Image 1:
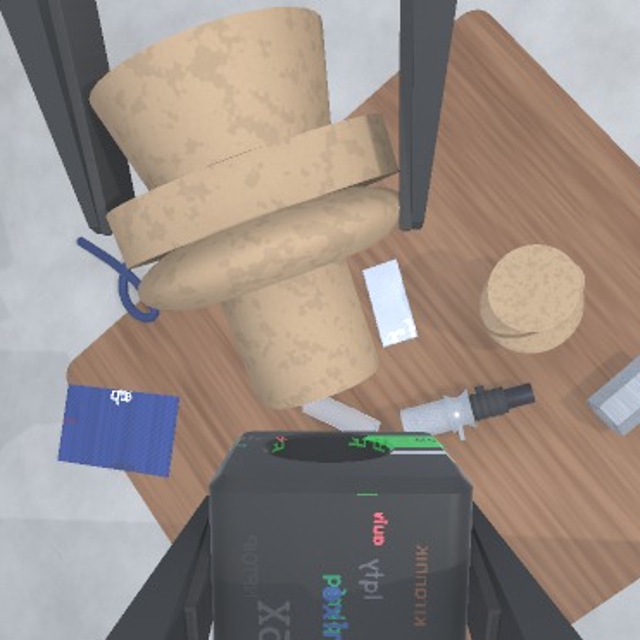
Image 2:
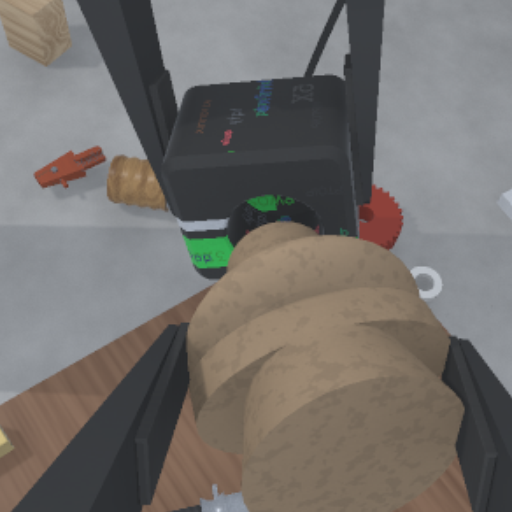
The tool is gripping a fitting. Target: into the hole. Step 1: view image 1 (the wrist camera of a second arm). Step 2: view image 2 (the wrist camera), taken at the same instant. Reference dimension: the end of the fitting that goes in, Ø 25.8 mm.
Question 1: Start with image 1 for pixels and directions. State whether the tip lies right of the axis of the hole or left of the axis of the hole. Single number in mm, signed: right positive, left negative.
-1.8
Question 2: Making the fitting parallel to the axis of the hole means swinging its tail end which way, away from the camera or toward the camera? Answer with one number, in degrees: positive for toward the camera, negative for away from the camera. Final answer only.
-5
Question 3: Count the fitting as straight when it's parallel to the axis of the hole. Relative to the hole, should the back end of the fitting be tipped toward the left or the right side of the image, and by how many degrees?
Toward the right side, 19 degrees
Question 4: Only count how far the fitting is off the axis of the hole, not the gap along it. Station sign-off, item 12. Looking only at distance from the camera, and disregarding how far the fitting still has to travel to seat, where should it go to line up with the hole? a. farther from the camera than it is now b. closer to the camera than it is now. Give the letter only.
a
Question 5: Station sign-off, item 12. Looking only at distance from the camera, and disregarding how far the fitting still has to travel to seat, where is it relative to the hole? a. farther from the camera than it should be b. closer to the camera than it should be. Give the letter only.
b
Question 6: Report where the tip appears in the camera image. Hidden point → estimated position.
(320, 385)
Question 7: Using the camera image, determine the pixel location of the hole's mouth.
(328, 446)
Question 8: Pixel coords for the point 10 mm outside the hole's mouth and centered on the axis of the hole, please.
(328, 399)
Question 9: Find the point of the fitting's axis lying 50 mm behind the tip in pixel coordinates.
(232, 136)
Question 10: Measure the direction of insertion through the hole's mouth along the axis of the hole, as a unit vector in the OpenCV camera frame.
[0.00, 0.98, 0.18]
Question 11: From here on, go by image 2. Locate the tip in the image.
(276, 262)
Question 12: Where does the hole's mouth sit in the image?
(275, 235)
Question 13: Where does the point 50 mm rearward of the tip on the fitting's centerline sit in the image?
(337, 410)
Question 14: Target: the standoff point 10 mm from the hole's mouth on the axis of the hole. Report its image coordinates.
(272, 261)
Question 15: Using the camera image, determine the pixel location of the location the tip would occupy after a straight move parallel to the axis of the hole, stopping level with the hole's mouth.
(280, 226)
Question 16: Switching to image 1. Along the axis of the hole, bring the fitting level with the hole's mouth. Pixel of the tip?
(319, 449)
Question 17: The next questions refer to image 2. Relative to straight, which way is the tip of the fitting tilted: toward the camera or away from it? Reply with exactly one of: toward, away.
away
